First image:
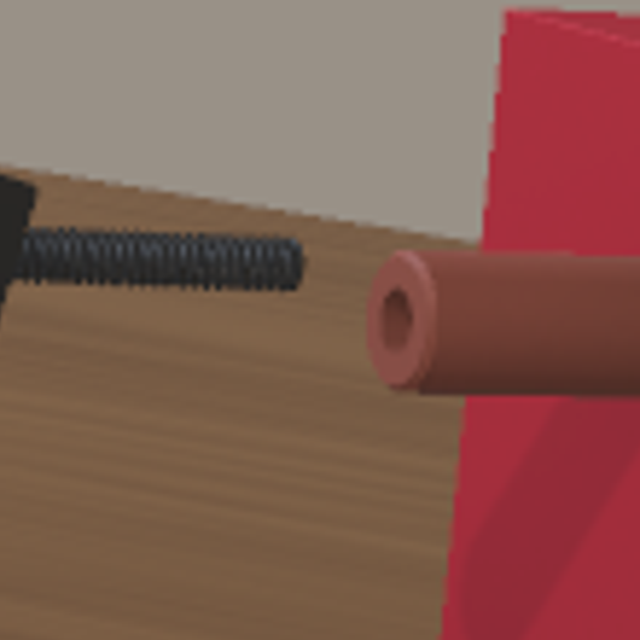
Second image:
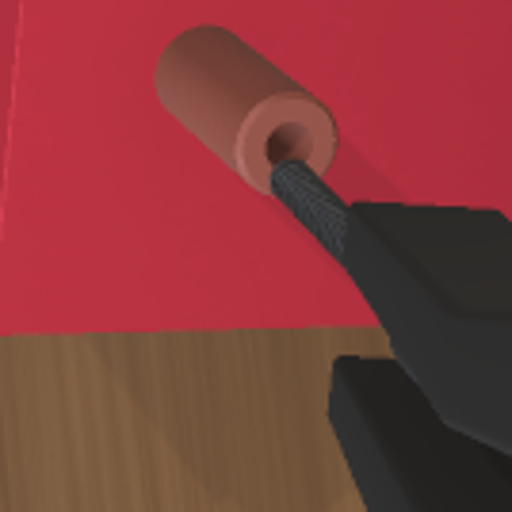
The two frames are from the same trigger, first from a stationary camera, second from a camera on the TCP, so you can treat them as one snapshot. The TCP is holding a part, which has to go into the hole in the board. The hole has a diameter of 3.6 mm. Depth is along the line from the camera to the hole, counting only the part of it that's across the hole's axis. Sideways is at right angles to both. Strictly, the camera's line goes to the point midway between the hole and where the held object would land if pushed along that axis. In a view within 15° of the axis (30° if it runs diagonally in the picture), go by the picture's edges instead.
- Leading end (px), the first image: (294, 264)
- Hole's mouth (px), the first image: (396, 321)
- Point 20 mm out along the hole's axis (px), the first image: (51, 312)
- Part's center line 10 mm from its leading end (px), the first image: (115, 258)
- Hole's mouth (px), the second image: (289, 146)
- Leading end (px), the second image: (288, 177)
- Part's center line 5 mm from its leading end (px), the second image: (319, 209)
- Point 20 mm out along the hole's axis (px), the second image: (420, 256)
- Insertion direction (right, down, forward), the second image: [-0.23, -0.22, 0.95]
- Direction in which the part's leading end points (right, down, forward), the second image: [-0.23, -0.29, 0.93]
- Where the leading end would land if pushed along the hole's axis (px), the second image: (250, 144)
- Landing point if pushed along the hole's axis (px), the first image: (402, 267)
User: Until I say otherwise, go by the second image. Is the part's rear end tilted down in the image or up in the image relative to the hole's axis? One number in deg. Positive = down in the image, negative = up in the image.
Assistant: 3.1
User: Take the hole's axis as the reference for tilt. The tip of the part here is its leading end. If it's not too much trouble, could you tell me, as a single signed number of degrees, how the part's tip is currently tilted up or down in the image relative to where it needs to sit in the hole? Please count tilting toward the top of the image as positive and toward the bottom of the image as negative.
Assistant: +3.1°
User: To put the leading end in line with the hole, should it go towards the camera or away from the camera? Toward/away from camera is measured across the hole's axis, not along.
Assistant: Away
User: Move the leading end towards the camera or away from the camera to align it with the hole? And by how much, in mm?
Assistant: 2.4 mm away
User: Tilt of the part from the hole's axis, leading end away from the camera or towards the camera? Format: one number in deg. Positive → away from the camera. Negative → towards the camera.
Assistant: -2.6
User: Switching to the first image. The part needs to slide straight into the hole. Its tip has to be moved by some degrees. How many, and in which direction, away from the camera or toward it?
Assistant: 4.0 degrees, away from the camera.
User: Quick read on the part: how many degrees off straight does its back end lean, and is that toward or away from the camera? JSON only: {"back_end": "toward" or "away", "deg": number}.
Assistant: {"back_end": "away", "deg": 4.0}
